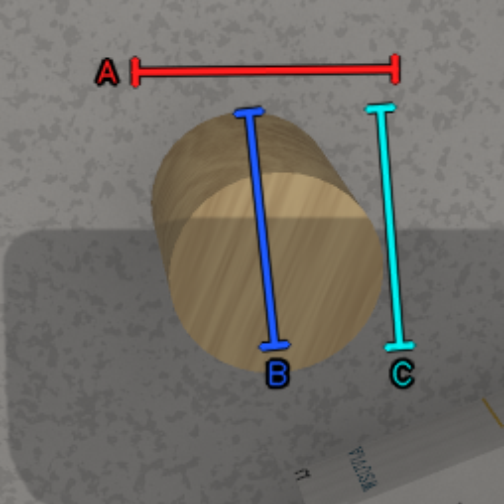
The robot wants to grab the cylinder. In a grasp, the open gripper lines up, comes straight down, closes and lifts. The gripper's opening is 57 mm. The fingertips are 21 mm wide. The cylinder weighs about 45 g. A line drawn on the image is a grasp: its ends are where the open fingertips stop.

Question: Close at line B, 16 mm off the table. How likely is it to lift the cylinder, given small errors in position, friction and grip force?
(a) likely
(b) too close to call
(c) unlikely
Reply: a
